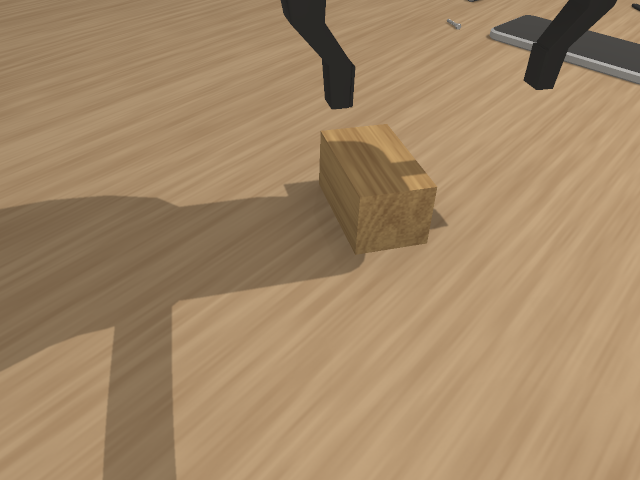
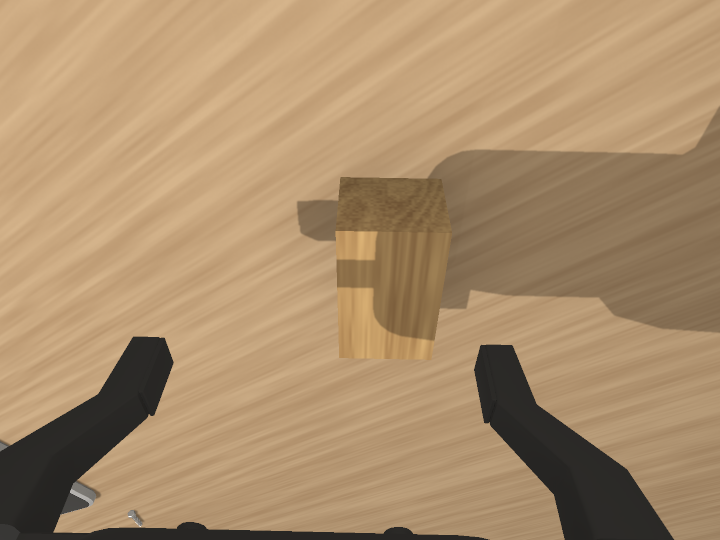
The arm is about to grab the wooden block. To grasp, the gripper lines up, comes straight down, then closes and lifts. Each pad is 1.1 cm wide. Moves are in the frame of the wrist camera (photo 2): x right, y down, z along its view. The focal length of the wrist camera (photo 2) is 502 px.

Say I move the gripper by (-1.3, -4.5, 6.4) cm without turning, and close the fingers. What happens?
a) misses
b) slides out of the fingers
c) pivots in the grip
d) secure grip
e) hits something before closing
e

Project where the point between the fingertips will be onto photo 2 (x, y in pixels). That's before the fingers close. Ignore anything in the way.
(302, 214)

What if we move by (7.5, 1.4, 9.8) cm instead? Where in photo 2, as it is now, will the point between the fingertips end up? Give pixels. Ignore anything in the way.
(498, 349)

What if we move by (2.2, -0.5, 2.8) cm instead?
(396, 325)

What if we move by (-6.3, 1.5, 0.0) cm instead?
(91, 408)

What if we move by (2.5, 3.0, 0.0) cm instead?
(415, 463)

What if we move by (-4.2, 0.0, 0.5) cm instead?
(175, 350)

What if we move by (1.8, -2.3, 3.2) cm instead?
(382, 269)

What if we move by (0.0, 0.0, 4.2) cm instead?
(331, 333)
